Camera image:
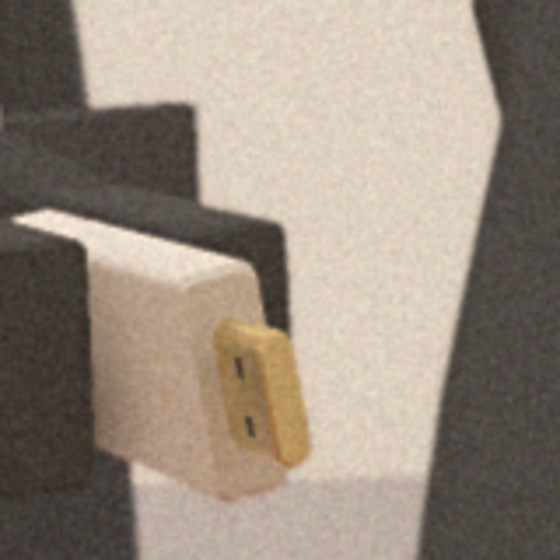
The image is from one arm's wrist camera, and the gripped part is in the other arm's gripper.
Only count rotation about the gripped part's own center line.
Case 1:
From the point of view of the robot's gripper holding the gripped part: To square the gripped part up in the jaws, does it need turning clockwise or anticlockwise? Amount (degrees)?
Anticlockwise, 9.0 degrees
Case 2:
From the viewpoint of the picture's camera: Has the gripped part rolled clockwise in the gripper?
No
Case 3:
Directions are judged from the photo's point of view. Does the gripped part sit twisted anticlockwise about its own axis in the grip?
Yes
